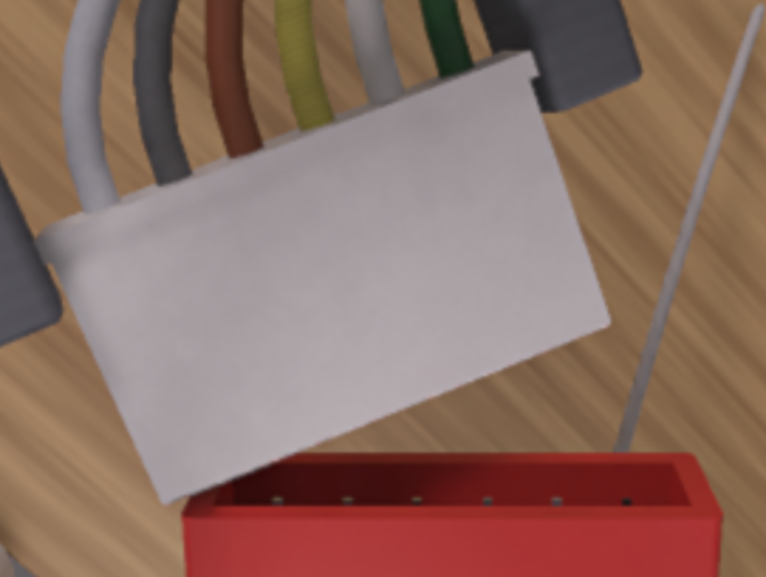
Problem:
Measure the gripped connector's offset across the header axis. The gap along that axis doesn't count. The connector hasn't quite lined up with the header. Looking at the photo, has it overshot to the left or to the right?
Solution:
It has overshot to the left.

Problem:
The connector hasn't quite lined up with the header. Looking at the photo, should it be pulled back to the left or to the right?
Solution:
It should be pulled back to the right.

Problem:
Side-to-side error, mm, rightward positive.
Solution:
-6 mm

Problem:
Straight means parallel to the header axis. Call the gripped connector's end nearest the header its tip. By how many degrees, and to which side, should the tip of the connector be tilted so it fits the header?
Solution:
20° to the left
